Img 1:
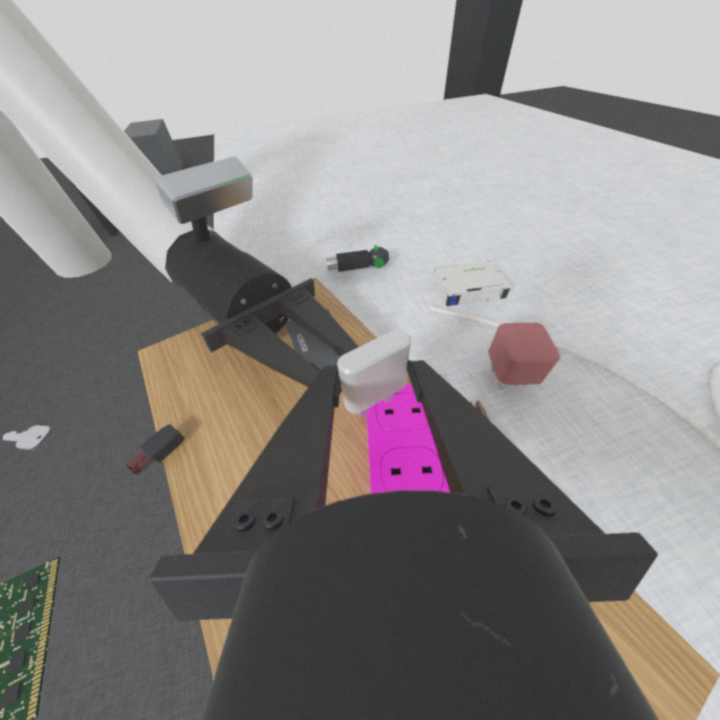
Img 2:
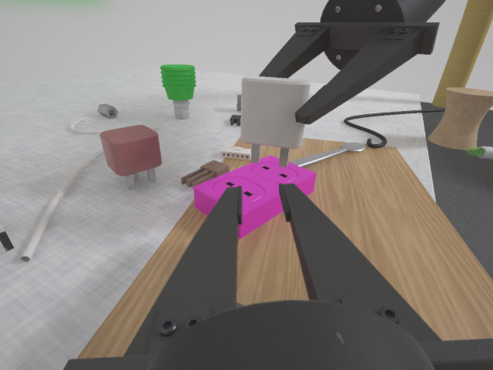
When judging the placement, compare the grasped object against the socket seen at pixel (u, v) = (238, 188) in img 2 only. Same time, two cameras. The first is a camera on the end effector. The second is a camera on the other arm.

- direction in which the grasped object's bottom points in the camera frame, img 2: [-0.03, 0.87, 0.49]
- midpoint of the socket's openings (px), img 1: [402, 411]
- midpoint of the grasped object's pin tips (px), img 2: [269, 164]
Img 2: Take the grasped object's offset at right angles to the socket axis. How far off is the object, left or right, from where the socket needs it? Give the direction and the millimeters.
23.7 mm right
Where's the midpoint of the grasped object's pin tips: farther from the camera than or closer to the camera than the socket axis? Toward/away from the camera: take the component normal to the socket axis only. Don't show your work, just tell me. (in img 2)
closer
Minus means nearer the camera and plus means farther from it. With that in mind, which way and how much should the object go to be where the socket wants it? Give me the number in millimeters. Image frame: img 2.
+7.0 mm
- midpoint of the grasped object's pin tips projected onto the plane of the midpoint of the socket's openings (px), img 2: [266, 194]
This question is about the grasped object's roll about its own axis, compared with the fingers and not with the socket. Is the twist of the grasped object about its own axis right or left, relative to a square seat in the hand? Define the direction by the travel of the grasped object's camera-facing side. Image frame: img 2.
right
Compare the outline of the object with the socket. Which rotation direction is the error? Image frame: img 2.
Counterclockwise
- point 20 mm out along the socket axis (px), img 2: [239, 167]
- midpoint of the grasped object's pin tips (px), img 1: [376, 406]
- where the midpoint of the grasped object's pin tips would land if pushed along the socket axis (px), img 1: [376, 424]
